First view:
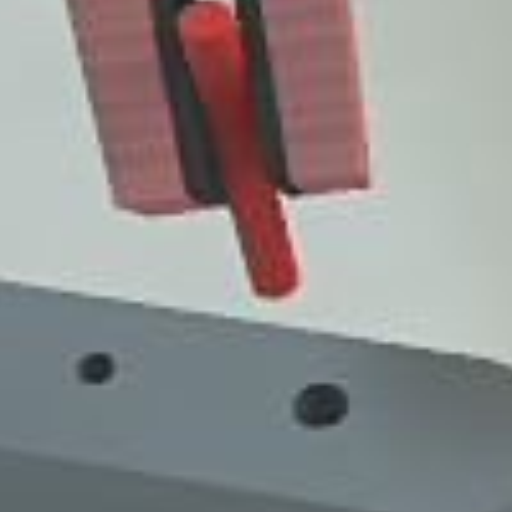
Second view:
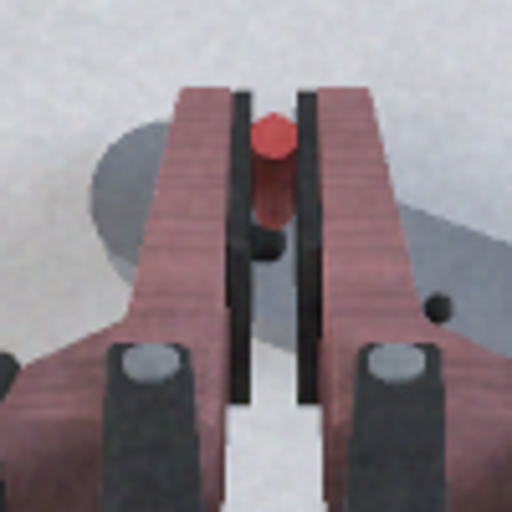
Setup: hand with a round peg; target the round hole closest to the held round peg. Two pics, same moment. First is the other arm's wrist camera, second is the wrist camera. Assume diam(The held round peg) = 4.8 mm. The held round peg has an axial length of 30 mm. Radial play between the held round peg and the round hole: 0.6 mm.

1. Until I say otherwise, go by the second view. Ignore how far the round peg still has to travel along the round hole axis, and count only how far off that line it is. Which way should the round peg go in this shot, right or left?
It should go left.

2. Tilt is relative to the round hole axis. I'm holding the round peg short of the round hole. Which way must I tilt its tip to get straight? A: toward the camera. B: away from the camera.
A

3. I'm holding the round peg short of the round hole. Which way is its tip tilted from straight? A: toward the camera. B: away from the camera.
B
